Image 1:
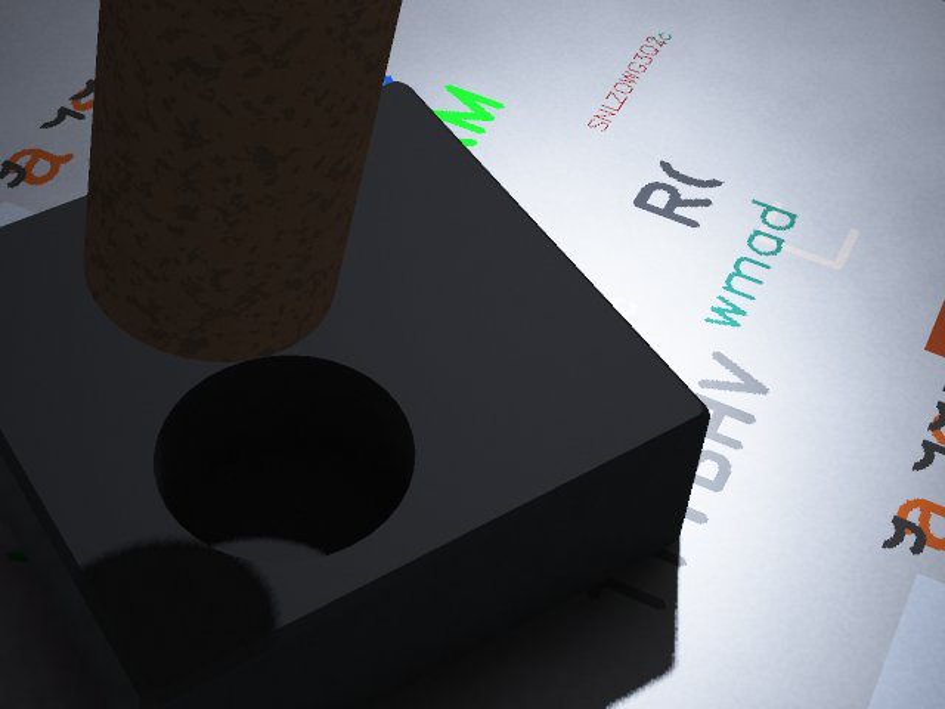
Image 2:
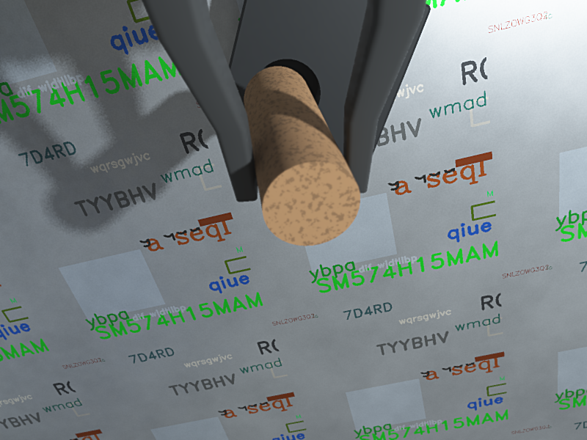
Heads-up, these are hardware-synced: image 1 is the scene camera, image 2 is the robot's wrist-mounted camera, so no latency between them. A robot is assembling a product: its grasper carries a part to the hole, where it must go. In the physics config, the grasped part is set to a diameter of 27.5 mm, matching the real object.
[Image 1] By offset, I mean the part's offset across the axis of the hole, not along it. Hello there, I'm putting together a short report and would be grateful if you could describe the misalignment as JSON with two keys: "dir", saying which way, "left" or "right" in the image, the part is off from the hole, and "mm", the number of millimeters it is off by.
{"dir": "left", "mm": 6.7}
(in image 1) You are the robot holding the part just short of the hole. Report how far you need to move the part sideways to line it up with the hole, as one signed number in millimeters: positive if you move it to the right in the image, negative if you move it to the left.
+6.7 mm
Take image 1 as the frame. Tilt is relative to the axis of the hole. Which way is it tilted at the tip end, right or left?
left
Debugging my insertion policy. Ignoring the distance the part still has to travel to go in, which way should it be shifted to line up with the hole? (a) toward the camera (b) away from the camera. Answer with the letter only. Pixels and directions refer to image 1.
a
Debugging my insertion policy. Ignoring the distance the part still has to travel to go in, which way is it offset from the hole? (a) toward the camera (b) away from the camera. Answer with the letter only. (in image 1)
b
